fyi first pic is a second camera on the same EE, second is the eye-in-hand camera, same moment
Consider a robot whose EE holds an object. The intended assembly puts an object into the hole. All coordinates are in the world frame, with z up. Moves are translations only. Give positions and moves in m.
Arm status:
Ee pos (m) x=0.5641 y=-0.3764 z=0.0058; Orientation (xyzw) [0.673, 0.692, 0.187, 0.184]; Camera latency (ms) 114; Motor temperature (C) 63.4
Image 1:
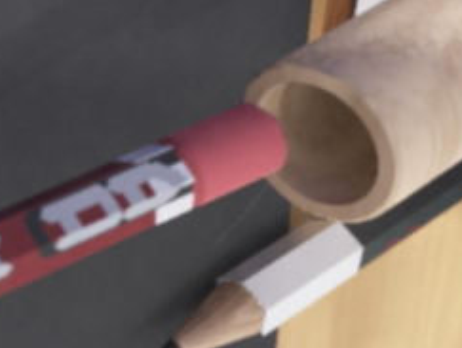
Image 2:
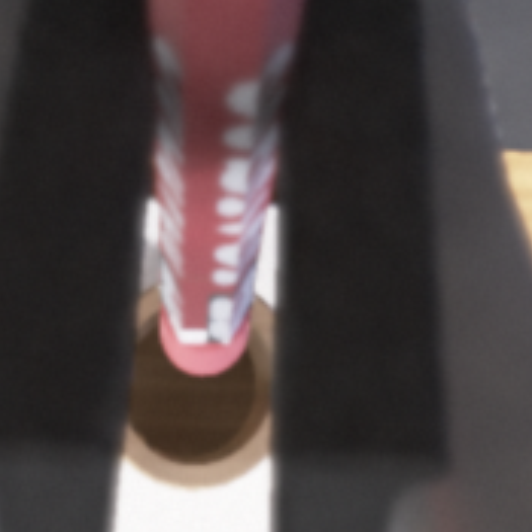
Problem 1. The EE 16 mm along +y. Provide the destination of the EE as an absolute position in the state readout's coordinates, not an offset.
x=0.5641 y=-0.3604 z=0.0058
